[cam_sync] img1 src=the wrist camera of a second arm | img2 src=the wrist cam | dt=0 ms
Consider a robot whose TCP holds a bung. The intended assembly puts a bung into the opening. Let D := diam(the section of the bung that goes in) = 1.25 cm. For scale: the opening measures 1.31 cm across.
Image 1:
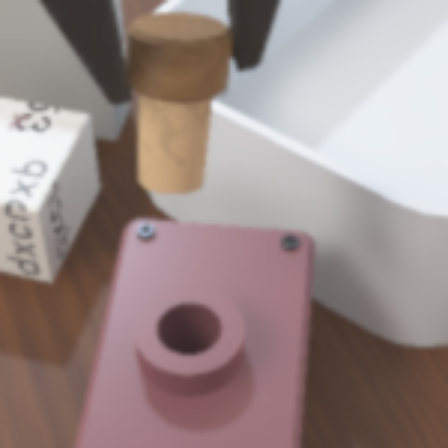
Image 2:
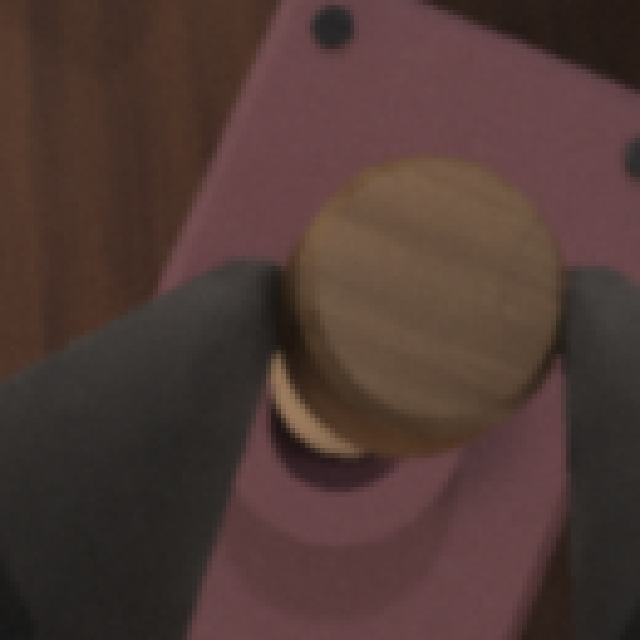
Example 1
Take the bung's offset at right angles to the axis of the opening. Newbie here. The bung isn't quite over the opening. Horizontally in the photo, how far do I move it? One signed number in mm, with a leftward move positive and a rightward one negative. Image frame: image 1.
-2 mm
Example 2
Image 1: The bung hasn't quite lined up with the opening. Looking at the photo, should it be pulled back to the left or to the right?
It should be pulled back to the right.
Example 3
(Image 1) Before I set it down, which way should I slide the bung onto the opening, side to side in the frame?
Right
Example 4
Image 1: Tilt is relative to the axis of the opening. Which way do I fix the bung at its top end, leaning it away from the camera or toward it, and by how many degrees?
Toward the camera, 20°
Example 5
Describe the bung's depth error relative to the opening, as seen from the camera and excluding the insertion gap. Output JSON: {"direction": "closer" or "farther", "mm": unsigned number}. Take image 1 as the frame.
{"direction": "farther", "mm": 8}
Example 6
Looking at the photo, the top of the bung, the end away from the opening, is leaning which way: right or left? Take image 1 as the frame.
right
